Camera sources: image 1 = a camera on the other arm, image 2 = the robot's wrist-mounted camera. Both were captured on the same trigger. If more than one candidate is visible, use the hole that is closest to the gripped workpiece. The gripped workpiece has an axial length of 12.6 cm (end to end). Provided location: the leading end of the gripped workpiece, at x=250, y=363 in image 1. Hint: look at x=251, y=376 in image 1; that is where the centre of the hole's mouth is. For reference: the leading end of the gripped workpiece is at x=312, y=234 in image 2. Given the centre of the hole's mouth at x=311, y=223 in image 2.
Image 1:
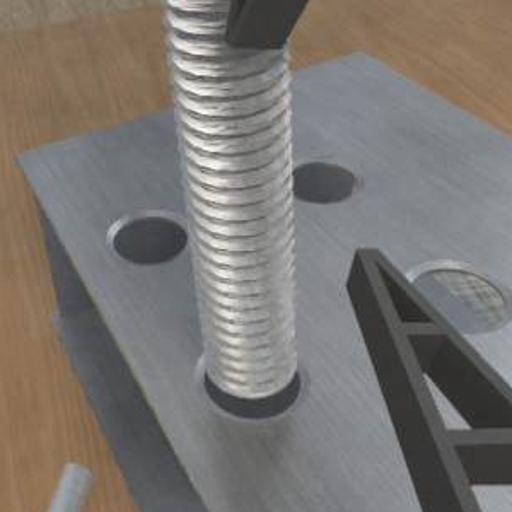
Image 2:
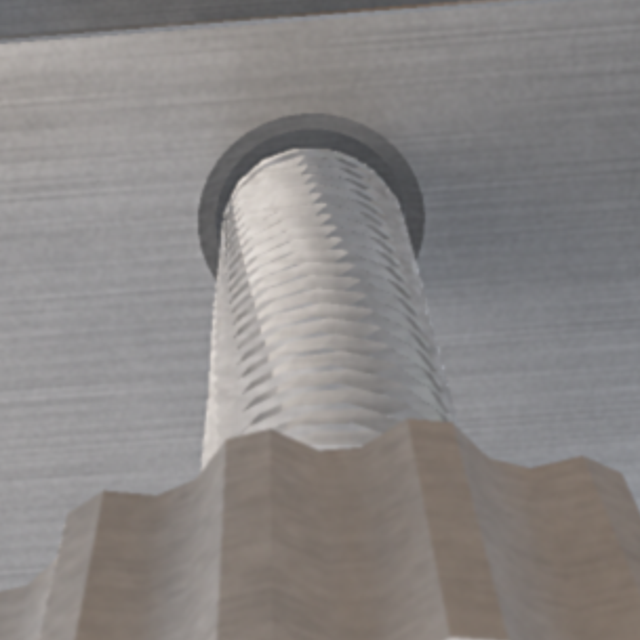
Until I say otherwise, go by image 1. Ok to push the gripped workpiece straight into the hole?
Yes. It's lined up and straight, so slide it straight in.
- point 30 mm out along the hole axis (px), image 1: x=249, y=273
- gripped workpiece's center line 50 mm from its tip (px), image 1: x=236, y=176
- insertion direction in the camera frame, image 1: [0.13, 0.84, 0.53]
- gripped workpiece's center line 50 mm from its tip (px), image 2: x=329, y=417
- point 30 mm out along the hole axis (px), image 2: x=321, y=327
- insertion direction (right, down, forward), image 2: [0.00, -0.38, 0.93]
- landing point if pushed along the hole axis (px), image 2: x=311, y=221
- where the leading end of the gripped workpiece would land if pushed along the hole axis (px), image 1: x=250, y=376
